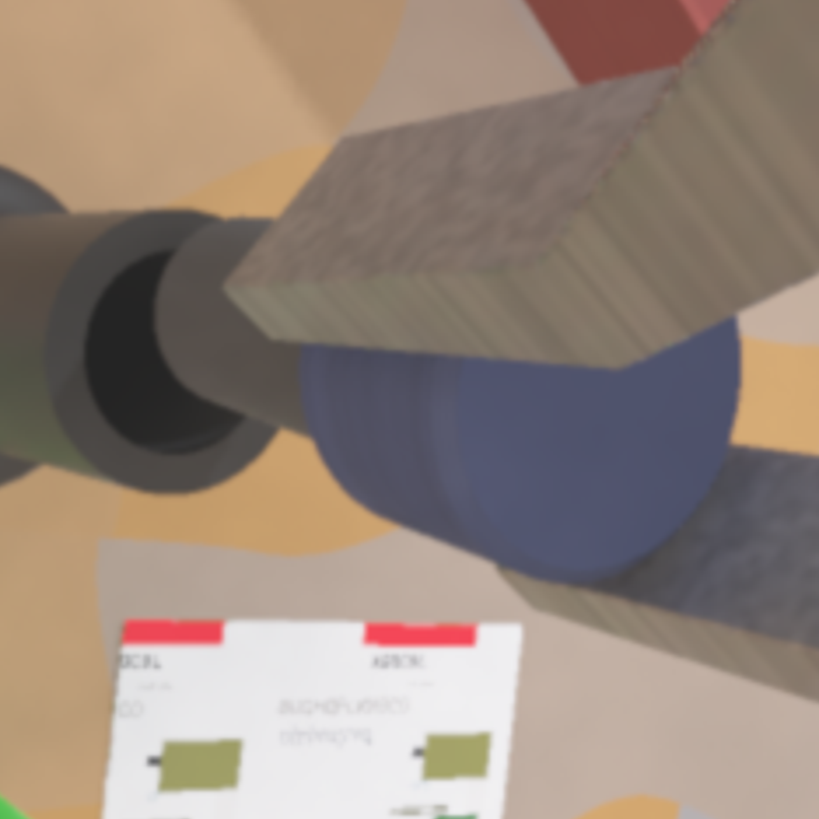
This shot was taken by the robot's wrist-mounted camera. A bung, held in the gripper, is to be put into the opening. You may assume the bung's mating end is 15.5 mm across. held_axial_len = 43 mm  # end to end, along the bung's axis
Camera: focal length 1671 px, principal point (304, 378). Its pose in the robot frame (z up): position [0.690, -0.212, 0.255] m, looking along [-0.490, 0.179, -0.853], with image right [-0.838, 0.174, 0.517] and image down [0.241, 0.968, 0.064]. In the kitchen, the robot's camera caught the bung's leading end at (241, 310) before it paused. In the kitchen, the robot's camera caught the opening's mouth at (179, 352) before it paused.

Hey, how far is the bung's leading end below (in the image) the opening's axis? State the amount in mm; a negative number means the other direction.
-3.6

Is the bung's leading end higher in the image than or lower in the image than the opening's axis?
higher

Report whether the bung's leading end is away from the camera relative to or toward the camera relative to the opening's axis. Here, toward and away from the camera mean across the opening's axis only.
away

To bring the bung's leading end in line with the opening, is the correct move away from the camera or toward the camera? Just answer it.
toward

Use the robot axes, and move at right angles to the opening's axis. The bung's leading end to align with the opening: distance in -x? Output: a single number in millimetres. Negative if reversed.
-3.7

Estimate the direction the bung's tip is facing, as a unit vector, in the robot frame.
[-0.04, -0.07, -1.00]

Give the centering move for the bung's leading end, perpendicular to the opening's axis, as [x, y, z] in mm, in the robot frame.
[3.7, 2.6, 0.0]

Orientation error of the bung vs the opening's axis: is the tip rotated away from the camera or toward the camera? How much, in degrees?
away, 1.1 deg

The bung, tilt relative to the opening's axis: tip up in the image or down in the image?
up
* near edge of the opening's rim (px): (84, 345)
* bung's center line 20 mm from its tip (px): (381, 342)
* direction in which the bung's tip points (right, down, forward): [-0.49, -0.14, 0.86]
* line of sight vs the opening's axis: 27.1 deg
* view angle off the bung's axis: 28.1 deg
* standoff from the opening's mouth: 4.4 mm
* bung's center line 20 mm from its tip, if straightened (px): (388, 320)
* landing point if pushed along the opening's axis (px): (214, 309)
